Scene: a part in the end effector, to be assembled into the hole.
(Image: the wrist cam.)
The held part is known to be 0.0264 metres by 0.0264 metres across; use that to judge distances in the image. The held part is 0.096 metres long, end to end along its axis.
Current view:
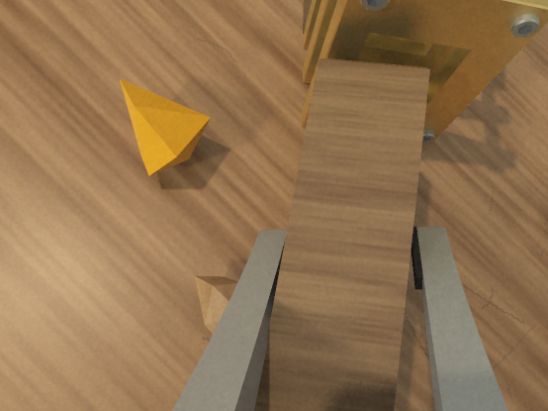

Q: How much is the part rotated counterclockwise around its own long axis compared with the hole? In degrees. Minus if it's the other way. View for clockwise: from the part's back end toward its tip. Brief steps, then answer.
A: Across its tip, its midline runs from (330, 85) to (421, 94)
Matched to the hole, that would run from (331, 77) to (417, 101)
So it's rolled about 18° counterclockwise
Answer: 18
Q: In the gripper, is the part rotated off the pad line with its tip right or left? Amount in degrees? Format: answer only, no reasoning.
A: Right, 8 degrees
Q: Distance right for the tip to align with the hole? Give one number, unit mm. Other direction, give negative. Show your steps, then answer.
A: Tip at (375, 89), hole at (402, 72)
Gap along the axis ≈ 6.6 mm
Pushed straight in, it lands at (374, 68)
Its miss has a component of 27.9 px left
Scale that way ≈ 3.73 px/mm
Offset = 27.9 / 3.73 = 7.5 mm
Answer: 7.5
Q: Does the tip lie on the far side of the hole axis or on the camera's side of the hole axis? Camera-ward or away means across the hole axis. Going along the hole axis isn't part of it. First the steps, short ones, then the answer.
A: Tip at (375, 89), hole at (402, 72)
Gap along the axis ≈ 6.6 mm
Pushed straight in, it lands at (374, 68)
Its miss has a component of 6.1 px towards the camera
Scale that way ≈ 2.17 px/mm
Offset = 6.1 / 2.17 = 2.8 mm
Answer: Camera's side
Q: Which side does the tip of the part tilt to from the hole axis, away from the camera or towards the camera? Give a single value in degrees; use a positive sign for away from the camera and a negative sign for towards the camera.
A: 0
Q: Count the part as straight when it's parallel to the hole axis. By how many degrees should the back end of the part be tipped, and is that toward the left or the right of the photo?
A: 9°, toward the right.
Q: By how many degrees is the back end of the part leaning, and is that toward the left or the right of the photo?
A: 9°, toward the left.
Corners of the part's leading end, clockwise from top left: (325, 58), (425, 67), (417, 116), (334, 107)
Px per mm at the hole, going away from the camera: 2.1
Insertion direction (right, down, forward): [-0.02, -0.95, 0.31]
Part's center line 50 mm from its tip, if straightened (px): (381, 280)
